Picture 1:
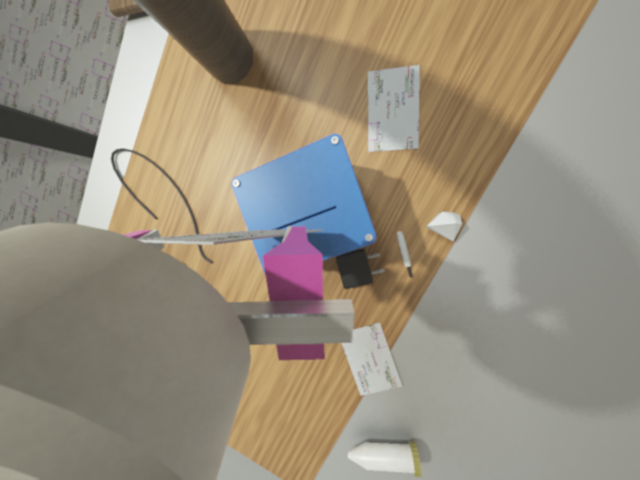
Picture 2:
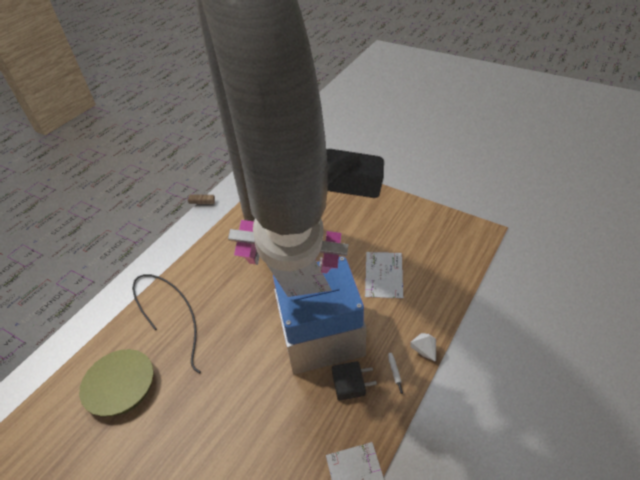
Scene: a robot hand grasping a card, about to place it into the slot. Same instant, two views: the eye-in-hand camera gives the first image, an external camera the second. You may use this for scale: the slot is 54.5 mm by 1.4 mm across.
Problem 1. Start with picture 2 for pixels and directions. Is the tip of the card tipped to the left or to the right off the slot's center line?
right

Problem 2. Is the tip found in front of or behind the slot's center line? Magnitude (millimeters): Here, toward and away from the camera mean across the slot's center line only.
in front, 6.0 mm

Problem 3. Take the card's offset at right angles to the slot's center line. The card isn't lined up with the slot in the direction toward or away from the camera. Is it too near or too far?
Too near

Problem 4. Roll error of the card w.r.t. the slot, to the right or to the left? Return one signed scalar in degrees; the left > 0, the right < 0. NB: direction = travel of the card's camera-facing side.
19

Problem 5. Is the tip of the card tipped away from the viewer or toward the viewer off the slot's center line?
toward

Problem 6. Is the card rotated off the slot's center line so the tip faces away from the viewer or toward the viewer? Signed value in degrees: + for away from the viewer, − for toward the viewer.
-3

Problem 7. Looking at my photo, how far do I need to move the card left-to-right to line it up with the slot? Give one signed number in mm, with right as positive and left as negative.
+8.8 mm

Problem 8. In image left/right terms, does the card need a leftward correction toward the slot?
No

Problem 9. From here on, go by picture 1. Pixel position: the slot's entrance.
(302, 219)

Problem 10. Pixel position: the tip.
(289, 230)

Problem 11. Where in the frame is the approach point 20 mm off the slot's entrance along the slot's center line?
(295, 219)

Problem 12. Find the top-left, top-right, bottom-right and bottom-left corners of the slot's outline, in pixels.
(271, 230), (334, 206), (335, 208), (272, 231)

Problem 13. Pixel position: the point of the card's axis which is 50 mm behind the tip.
(236, 235)

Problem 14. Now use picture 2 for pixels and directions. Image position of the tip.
(309, 293)

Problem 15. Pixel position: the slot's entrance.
(317, 294)

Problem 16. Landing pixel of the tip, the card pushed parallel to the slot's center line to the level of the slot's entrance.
(310, 299)

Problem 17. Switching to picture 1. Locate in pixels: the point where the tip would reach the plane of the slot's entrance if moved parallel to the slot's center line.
(293, 229)
